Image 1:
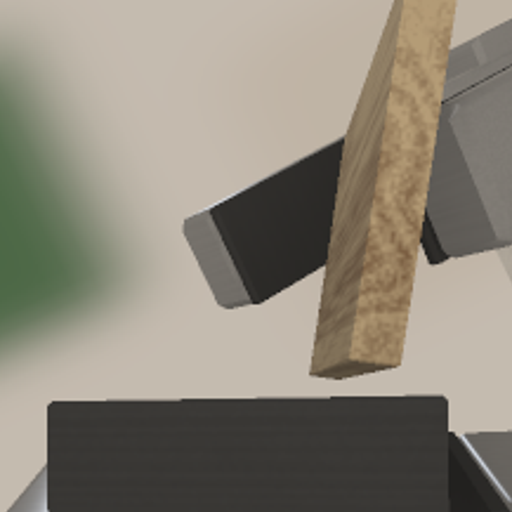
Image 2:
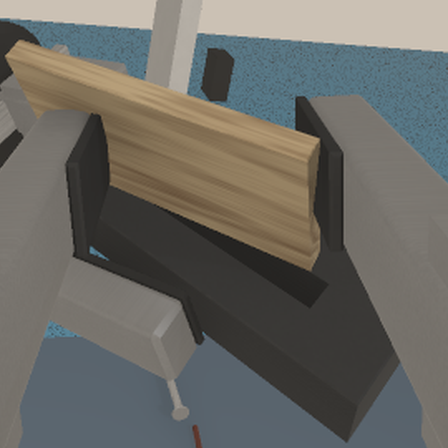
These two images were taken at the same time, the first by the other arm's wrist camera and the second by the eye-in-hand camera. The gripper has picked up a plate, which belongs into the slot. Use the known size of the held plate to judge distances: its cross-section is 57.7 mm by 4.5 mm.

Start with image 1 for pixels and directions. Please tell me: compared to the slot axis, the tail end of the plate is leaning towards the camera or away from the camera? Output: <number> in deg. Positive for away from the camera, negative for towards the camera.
-1
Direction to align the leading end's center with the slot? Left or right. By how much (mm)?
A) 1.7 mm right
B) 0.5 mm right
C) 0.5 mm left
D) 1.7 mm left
D
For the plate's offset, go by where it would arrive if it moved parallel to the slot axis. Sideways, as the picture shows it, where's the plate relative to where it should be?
Too far right
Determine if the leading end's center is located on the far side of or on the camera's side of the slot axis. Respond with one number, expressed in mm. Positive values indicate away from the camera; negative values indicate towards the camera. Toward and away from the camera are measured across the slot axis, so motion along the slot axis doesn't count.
-2.0
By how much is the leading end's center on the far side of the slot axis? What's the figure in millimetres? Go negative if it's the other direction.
-2.0
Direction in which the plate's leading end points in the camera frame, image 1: [-0.14, 0.99, 0.03]
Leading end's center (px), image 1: [343, 372]
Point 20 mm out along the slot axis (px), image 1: [327, 238]
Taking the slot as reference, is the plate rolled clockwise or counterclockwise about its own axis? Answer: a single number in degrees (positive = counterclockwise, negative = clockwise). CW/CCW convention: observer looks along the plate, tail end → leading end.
+10
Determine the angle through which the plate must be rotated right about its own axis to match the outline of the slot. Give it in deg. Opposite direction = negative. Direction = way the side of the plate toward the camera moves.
-10
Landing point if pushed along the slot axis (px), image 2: [179, 214]
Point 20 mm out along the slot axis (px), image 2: [187, 147]
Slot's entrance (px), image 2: [192, 213]
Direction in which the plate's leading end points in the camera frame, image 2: [0.22, 0.63, 0.75]
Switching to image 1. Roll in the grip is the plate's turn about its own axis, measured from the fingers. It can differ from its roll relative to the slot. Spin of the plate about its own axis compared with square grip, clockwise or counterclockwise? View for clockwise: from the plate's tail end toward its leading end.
Clockwise
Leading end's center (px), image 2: [178, 203]
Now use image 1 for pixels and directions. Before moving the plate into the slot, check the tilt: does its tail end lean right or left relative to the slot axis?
Right
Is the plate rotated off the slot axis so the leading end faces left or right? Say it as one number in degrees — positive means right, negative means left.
-9
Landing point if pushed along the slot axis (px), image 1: [343, 404]
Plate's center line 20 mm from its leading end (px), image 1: [368, 203]
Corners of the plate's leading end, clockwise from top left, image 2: [72, 148], [320, 251], [310, 271], [60, 163]
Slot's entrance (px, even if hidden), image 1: [328, 404]
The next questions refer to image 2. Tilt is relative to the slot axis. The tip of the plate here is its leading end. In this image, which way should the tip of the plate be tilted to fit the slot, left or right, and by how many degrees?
Left, 6 degrees
